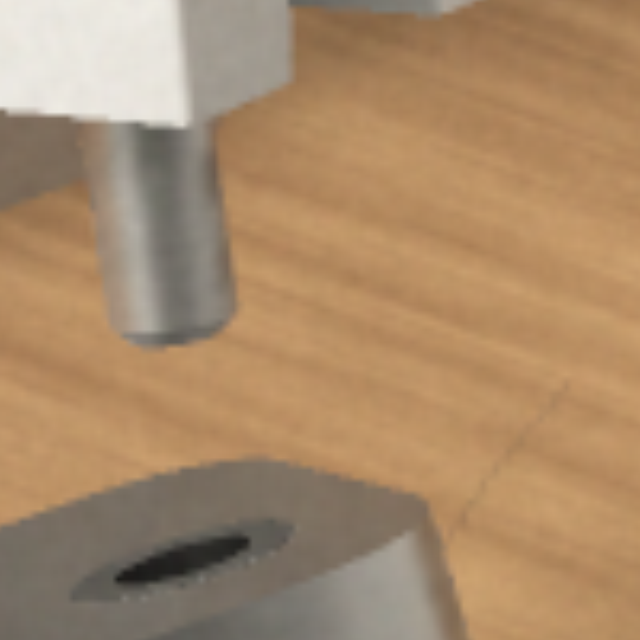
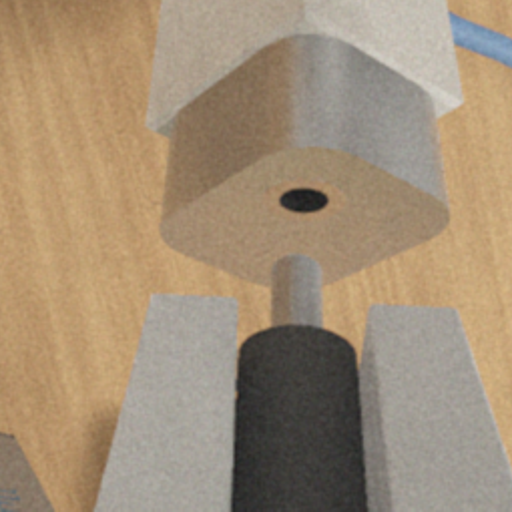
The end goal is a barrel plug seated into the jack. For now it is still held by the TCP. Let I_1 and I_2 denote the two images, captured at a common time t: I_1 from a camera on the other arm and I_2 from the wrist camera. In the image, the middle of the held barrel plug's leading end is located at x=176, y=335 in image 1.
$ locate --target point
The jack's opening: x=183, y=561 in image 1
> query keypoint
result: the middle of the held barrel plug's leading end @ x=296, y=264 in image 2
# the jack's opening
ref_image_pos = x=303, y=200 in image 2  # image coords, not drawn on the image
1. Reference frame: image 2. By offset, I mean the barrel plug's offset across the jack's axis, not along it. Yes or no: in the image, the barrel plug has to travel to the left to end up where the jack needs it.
No

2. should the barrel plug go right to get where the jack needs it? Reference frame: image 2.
yes

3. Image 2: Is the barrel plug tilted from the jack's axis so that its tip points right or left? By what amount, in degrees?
0 degrees

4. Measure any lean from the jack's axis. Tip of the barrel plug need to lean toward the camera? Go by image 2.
Yes

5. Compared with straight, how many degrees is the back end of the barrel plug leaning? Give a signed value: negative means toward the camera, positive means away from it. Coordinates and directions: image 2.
-10°

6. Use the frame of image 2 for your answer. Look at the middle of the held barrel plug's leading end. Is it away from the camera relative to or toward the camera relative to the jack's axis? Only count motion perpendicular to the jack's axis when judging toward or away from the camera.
toward

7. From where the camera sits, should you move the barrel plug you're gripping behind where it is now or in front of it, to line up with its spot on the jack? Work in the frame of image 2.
Behind
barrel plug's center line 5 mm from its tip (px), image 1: x=159, y=218
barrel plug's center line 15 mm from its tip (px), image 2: x=297, y=396
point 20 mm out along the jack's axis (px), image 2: x=306, y=372
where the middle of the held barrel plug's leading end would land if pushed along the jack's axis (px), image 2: x=295, y=190
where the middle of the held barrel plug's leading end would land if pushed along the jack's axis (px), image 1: x=240, y=546

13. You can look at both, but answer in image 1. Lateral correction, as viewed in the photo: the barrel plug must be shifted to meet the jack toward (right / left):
Left

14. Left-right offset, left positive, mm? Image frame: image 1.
-2 mm
